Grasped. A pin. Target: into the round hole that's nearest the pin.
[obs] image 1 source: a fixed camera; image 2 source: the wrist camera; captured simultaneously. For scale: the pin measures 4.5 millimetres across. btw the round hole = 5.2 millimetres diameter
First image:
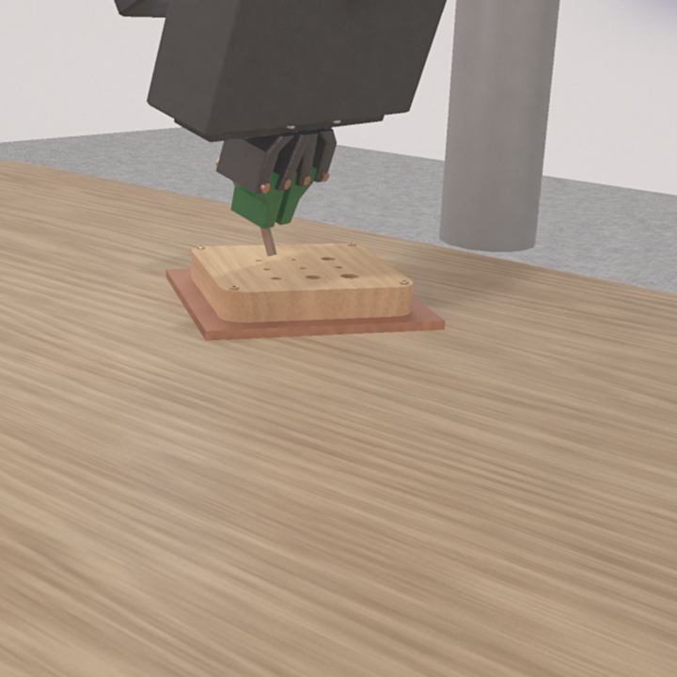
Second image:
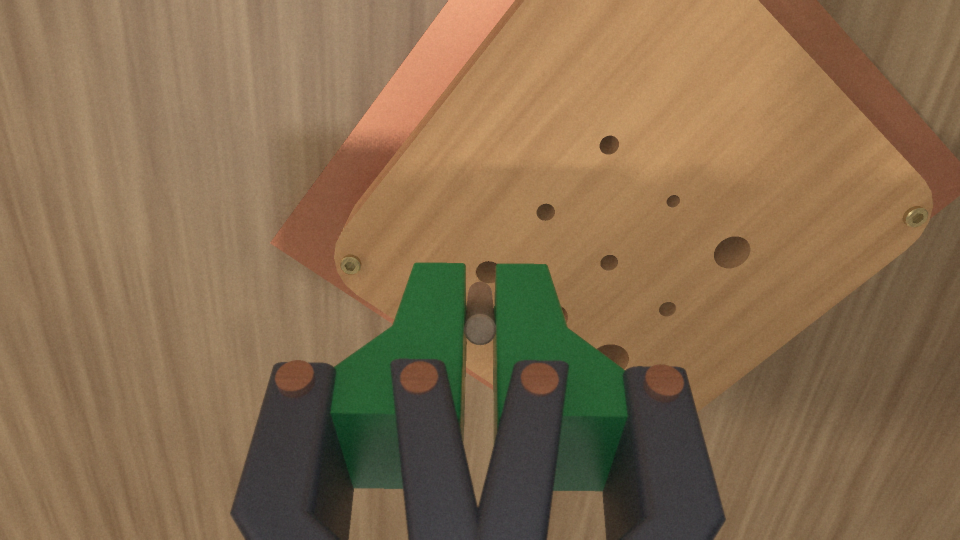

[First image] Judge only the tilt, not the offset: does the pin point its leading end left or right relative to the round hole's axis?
right

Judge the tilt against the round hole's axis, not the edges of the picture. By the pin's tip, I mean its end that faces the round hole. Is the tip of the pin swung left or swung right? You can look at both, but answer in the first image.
It's swung right.

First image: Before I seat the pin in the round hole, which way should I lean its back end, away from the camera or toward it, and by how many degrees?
Toward the camera, by 13 degrees.

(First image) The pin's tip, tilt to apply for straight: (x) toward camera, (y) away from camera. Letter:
y
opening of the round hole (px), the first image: x=276, y=278
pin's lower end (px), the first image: x=272, y=255
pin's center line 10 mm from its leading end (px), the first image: x=266, y=234
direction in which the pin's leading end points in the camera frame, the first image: [0.25, 0.96, 0.09]
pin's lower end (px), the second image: x=480, y=293
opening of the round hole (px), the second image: x=488, y=272
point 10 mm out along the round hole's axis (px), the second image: x=488, y=297
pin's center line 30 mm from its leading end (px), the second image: x=480, y=328
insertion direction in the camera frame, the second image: [0.01, -0.47, 0.88]
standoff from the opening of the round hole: 1.08 cm
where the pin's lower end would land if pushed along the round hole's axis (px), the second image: x=480, y=266
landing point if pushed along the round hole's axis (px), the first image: x=271, y=278

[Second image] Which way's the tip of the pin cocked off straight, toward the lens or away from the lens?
Away

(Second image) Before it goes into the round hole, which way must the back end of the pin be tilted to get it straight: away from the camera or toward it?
The back end must be tilted 21° away from the camera.
